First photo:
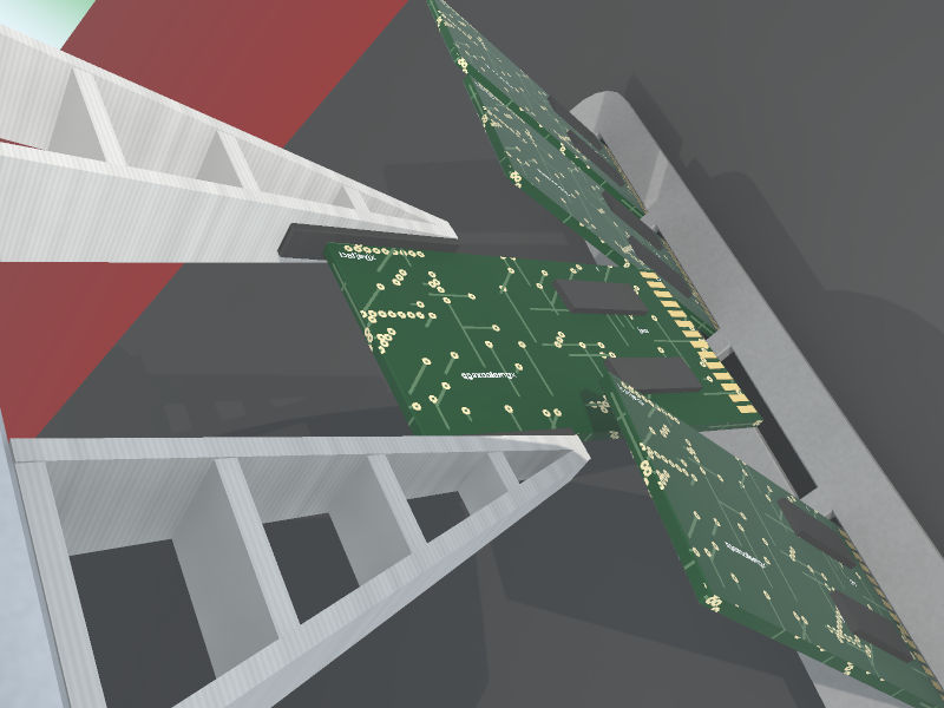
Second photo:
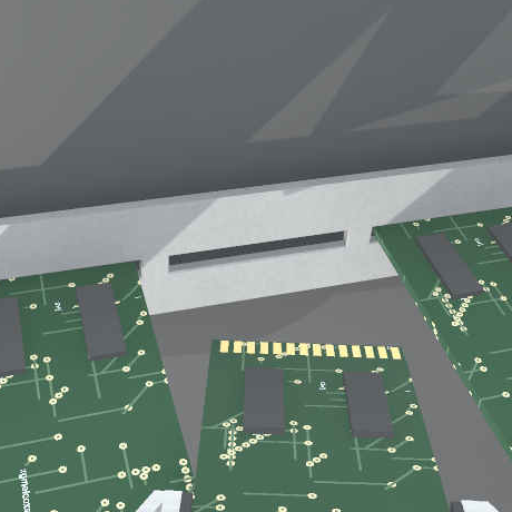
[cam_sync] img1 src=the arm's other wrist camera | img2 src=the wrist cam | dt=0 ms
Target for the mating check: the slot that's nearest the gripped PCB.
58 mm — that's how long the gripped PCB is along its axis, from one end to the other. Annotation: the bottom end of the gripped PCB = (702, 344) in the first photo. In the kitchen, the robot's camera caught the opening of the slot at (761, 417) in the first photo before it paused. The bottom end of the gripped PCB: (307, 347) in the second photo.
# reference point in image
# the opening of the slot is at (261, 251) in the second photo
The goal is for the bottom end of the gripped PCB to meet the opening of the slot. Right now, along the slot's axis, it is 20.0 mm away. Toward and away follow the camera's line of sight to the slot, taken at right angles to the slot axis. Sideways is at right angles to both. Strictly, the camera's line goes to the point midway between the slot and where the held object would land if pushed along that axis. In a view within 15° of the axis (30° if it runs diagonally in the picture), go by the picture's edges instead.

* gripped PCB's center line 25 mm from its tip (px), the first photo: (583, 343)
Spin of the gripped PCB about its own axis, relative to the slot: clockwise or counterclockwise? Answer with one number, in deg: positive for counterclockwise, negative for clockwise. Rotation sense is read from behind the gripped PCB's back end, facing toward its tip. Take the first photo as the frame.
-2
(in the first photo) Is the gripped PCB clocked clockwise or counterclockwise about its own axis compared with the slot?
clockwise
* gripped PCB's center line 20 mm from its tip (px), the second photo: (313, 419)
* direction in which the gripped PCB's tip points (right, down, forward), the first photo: [0.77, 0.00, 0.64]
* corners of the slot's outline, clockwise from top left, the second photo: (169, 256), (348, 231), (346, 246), (169, 272)
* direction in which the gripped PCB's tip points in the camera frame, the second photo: [-0.02, -0.31, 0.95]
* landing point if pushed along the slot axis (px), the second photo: (269, 264)
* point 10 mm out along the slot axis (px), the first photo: (727, 392)
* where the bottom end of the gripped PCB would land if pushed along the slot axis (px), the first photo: (772, 397)
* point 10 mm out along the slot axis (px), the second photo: (278, 291)
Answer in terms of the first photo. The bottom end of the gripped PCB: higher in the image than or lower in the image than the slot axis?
higher
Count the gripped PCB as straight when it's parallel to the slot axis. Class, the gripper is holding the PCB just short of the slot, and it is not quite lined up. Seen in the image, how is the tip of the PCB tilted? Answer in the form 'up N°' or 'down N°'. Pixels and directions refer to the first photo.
up 22°
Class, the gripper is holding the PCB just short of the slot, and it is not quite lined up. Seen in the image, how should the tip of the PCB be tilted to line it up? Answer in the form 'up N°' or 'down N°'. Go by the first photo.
down 22°
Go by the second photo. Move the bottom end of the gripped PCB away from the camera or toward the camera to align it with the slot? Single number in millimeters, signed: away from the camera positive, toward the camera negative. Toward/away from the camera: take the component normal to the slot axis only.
-3.6
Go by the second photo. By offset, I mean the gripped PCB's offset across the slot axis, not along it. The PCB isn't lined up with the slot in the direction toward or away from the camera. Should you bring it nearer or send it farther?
Nearer
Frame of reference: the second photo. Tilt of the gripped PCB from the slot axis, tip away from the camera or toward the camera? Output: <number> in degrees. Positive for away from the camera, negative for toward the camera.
23
